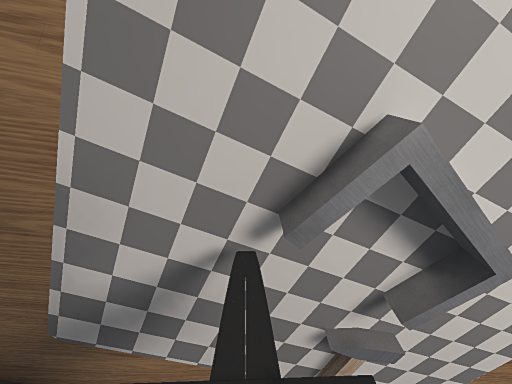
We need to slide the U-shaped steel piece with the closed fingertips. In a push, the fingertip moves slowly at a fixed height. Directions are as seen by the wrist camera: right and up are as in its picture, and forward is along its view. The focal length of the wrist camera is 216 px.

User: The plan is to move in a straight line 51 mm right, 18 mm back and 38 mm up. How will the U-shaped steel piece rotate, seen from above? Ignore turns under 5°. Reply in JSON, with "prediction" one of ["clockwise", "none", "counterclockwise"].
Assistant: {"prediction": "clockwise"}
